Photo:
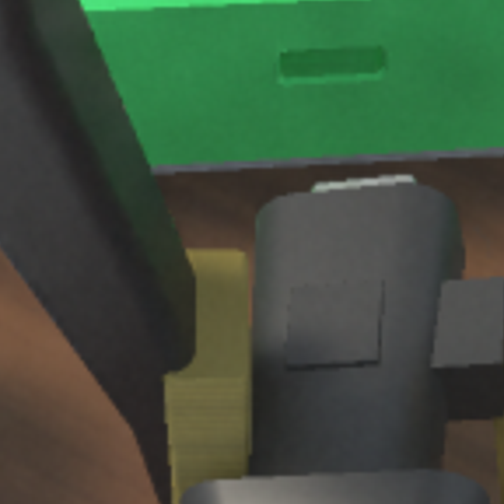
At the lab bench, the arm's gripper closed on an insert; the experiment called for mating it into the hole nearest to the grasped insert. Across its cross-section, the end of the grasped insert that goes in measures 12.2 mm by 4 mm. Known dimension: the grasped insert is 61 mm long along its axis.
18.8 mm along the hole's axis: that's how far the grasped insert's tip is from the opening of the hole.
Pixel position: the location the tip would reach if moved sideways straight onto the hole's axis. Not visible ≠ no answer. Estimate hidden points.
(348, 191)
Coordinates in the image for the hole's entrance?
(332, 65)
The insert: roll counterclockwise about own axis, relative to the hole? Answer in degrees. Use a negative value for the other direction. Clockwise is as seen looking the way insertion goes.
15.5
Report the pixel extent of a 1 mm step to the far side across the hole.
6.2
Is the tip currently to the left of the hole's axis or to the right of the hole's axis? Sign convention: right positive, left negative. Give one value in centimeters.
0.20
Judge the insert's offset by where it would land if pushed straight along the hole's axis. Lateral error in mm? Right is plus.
2.0 mm
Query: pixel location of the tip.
(365, 190)
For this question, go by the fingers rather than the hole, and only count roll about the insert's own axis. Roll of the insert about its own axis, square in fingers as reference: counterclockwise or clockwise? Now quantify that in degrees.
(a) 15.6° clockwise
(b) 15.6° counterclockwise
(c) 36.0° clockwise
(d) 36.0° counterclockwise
b
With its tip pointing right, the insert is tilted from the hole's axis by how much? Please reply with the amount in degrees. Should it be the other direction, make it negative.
9.6
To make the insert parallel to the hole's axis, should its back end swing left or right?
right
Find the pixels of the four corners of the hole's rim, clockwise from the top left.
(280, 54), (385, 49), (382, 76), (279, 81)
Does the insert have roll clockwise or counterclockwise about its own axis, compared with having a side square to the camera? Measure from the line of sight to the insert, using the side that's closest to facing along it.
counterclockwise
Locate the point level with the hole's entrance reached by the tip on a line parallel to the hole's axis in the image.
(348, 65)
